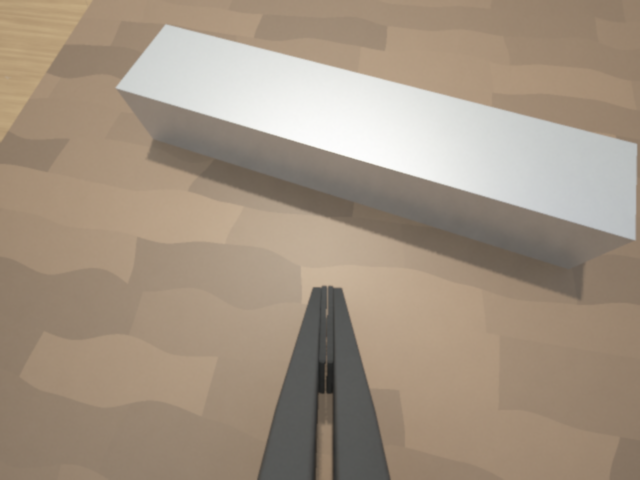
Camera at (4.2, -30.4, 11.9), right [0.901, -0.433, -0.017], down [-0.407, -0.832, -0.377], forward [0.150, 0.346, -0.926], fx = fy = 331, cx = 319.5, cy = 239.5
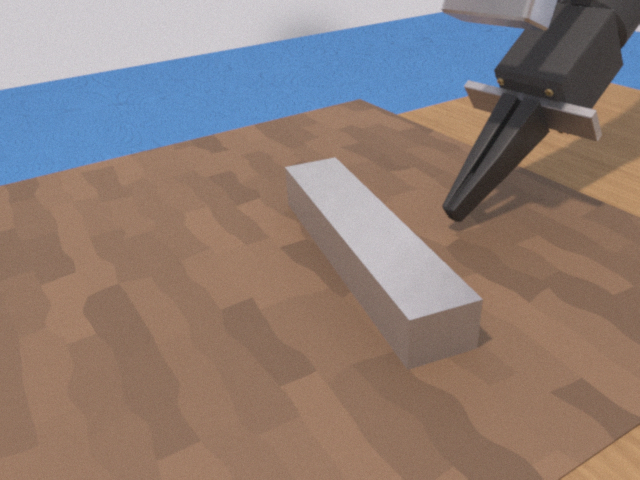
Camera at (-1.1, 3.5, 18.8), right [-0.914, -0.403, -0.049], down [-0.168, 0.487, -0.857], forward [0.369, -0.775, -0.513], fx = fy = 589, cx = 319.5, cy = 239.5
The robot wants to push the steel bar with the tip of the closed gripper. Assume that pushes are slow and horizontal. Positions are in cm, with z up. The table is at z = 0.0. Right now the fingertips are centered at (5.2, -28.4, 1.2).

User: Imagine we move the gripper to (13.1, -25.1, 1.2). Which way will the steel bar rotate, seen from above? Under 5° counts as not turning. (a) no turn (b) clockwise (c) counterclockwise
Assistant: c
